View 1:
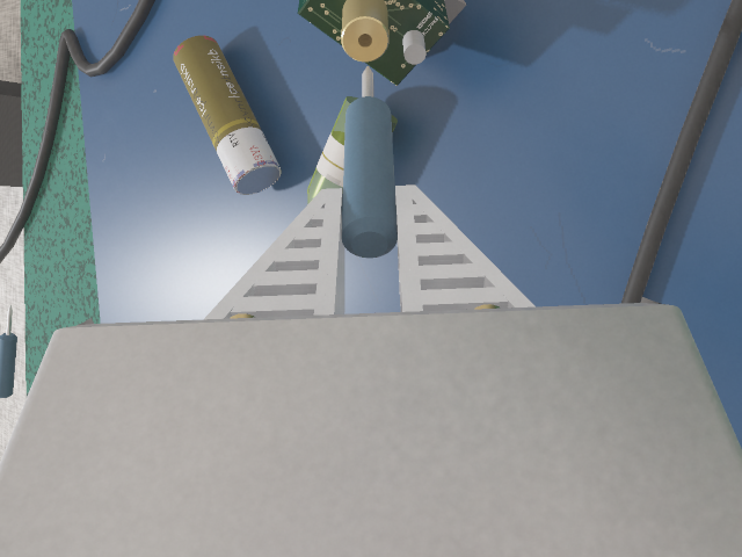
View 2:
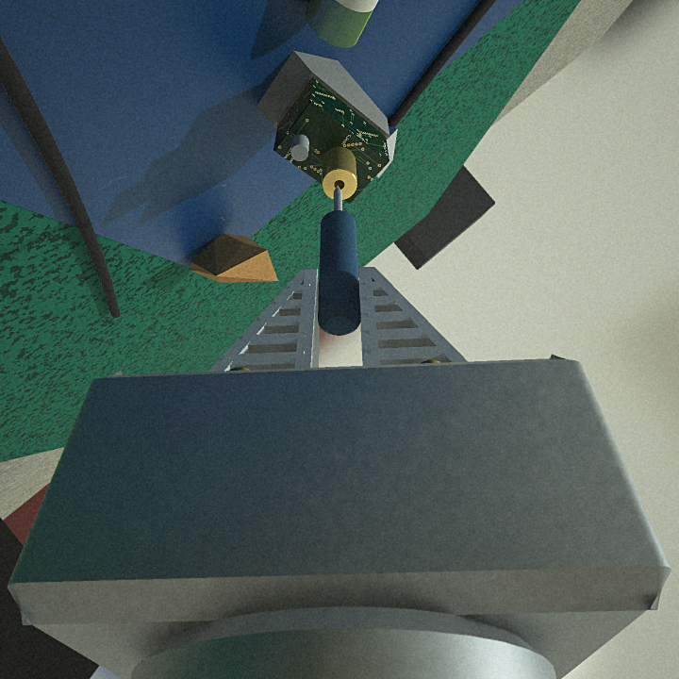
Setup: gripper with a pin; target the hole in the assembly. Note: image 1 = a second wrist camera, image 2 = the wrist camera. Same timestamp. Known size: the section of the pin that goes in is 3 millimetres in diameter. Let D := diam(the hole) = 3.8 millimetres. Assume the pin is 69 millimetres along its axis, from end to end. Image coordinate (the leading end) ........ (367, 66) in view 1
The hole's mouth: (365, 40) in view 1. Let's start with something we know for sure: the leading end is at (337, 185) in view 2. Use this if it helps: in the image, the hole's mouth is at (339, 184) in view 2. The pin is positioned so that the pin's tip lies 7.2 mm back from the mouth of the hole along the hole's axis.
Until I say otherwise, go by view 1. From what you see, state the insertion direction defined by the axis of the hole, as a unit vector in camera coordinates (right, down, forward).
[-0.01, -0.72, 0.69]
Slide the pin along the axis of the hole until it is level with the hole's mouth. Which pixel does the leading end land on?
(367, 53)
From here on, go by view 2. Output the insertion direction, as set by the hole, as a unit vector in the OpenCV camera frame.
[-0.01, -0.72, 0.69]
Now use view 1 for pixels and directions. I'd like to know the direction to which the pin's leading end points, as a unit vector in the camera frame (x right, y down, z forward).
[-0.01, -0.72, 0.69]
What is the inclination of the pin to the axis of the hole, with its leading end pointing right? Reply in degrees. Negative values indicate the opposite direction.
0
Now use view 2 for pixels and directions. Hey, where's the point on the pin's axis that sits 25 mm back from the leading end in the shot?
(338, 227)
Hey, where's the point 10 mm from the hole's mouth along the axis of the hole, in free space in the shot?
(339, 199)
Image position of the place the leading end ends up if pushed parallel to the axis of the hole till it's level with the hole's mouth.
(337, 175)
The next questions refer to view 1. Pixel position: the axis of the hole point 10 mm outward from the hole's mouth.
(365, 58)
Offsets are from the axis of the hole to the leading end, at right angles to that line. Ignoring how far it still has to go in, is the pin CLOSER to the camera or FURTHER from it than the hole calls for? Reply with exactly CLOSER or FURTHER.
FURTHER
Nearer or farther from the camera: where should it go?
nearer
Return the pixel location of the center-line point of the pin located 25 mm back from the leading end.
(368, 118)
